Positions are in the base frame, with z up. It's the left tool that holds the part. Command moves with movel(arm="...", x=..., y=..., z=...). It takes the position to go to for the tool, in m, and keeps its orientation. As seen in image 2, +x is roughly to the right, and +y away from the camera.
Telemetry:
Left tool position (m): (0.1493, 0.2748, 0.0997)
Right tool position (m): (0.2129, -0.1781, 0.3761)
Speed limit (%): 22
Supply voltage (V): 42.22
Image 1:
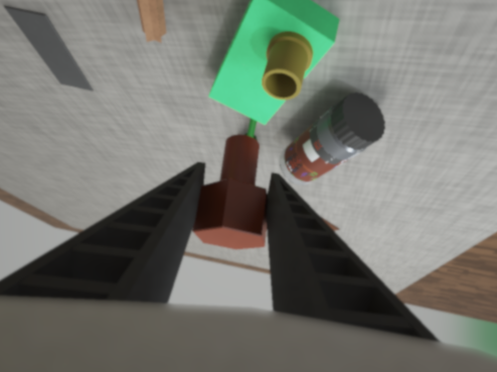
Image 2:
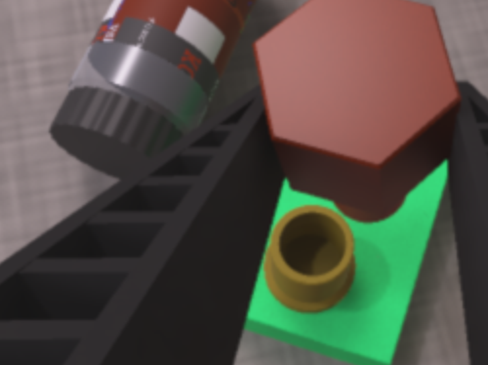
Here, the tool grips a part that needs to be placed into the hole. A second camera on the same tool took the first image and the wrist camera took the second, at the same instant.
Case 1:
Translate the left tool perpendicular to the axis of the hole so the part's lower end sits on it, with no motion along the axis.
movel(arm="left", x=0.1393, y=0.2739, z=0.0997)

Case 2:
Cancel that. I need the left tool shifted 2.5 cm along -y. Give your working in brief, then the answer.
Now at (0.1493, 0.2748, 0.0997)
Move by (0.0000, -0.0250, 0.0000)
x: 0.1493 + 0.0000 = 0.1493
y: 0.2748 - 0.0250 = 0.2498
z: 0.0997 + 0.0000 = 0.0997
Answer: movel(arm="left", x=0.1493, y=0.2498, z=0.0997)
